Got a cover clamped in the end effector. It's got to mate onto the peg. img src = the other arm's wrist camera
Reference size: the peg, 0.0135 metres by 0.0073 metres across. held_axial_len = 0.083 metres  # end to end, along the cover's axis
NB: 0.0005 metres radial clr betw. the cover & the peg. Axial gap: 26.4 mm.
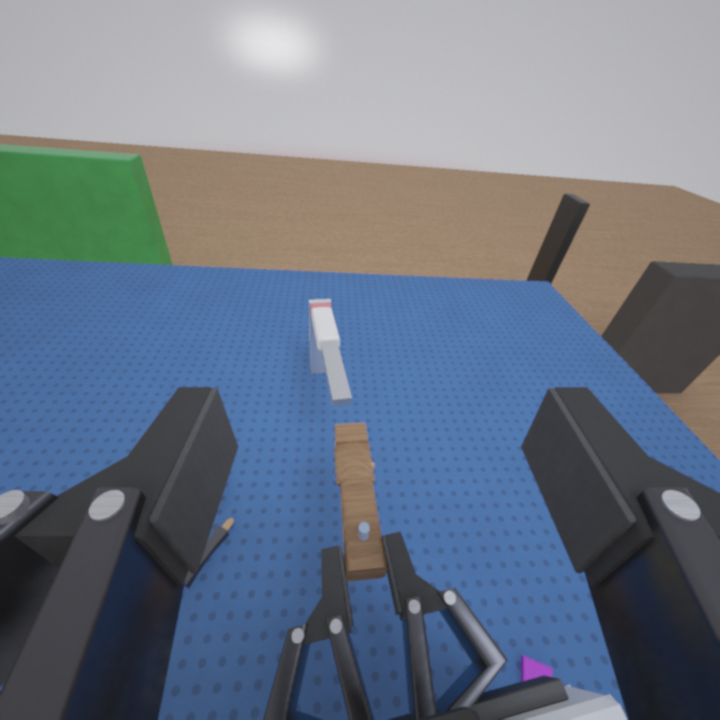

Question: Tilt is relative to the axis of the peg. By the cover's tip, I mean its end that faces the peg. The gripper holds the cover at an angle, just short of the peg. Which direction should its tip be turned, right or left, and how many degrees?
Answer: Left, 5 degrees

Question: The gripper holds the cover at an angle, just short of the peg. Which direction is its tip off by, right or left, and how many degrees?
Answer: Right, 5 degrees

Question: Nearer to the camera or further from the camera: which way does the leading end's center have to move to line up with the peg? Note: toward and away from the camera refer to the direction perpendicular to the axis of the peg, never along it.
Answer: Further

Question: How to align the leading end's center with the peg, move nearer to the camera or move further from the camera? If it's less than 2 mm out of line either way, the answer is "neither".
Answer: Further

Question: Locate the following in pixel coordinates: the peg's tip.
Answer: (342, 402)

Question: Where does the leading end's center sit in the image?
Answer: (349, 429)

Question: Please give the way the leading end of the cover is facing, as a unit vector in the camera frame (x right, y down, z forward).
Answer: [-0.11, -0.63, 0.77]

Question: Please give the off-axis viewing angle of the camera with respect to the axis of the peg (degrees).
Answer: 49°

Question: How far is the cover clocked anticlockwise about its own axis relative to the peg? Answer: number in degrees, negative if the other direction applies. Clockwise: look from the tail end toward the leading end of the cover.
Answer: 1

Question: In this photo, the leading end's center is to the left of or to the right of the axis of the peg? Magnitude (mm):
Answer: Right, 1 mm

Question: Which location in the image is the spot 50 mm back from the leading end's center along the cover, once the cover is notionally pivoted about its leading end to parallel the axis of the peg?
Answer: (367, 505)

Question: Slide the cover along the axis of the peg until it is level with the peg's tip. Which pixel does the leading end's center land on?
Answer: (342, 399)

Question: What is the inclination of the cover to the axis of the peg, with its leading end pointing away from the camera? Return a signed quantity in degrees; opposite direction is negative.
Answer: 3

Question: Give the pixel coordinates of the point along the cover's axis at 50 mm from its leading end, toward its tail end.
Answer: (358, 504)
